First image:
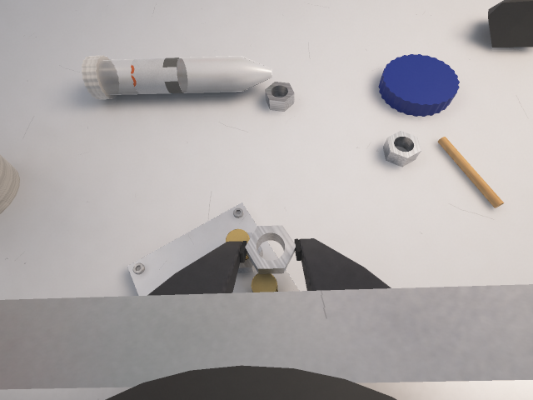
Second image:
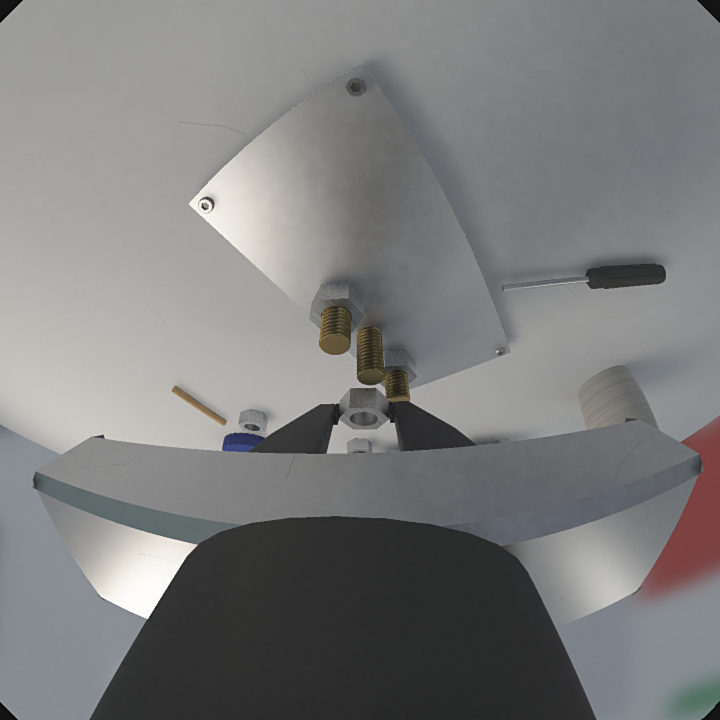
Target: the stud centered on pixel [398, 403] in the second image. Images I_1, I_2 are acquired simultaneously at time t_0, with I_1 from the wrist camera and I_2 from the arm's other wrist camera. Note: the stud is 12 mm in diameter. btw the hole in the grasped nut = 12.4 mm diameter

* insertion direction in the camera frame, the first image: [0.05, 0.47, 0.88]
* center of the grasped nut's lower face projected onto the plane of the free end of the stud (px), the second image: [364, 395]

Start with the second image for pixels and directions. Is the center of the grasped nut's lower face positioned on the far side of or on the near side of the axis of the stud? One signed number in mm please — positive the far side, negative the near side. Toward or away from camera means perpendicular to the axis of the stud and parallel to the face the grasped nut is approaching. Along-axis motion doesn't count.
-8.5

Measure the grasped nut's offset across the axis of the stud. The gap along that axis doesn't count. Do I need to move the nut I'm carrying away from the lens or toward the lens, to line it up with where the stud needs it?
I need to move it away from the lens.
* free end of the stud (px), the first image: [237, 239]

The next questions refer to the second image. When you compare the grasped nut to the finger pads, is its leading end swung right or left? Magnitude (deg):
2 degrees right
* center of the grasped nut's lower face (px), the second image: [364, 399]

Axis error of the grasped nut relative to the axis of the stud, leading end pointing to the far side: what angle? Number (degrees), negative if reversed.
+2
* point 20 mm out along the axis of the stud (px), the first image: [230, 223]
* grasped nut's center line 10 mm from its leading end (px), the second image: [363, 418]
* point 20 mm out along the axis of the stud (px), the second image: [401, 441]
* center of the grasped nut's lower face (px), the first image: [270, 253]
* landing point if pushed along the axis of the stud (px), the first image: [270, 254]

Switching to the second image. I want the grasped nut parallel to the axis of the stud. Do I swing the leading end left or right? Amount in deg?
2 degrees left
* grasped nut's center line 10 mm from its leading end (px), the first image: [270, 246]
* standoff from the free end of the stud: 2.1 mm
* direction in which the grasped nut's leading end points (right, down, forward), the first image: [0.01, 0.44, 0.90]

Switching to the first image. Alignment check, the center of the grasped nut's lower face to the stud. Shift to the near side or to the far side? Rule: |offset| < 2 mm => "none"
far side

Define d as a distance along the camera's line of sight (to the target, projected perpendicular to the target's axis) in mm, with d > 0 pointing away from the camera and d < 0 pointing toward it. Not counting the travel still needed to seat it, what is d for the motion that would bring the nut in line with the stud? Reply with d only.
11.7
